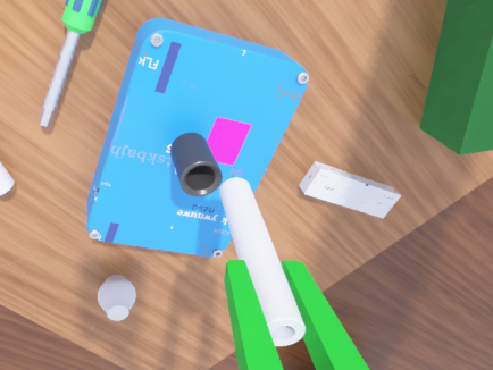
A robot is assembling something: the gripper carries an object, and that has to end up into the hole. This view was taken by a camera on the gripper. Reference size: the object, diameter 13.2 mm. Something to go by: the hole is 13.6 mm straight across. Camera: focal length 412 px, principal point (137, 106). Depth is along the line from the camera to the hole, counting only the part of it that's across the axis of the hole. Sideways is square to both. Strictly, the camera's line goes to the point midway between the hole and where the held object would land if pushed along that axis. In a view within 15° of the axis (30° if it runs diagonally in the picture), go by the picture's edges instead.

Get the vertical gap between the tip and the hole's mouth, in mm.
8 mm

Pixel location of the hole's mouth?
(201, 180)

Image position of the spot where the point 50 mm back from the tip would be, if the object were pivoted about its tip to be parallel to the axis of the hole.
(282, 284)

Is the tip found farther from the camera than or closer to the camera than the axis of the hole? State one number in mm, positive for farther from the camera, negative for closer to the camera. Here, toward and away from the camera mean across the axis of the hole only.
6

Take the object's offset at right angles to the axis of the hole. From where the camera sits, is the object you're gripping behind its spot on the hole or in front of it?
Behind

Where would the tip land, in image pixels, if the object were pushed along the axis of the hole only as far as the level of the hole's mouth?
(229, 178)

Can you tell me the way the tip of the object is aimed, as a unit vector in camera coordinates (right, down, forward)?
[-0.01, -0.47, 0.88]

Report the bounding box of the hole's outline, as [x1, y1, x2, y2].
[186, 167, 216, 192]

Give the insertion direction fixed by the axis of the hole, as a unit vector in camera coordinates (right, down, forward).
[-0.10, -0.43, 0.90]

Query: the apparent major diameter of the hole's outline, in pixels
30 px

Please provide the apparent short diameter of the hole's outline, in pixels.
24 px

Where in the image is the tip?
(234, 189)

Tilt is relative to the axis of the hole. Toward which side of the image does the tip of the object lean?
Right

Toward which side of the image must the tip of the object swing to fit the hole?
Left
